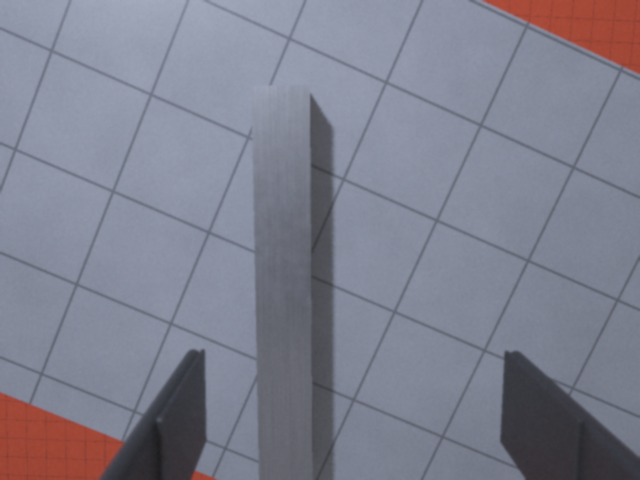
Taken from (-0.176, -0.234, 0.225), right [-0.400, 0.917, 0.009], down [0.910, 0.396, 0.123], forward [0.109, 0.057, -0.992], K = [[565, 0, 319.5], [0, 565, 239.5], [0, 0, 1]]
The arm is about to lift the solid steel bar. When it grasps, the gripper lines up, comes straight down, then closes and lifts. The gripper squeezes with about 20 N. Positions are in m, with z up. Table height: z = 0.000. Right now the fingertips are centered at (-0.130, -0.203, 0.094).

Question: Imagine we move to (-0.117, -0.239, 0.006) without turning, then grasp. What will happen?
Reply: It's held firmly, and lifts cleanly.
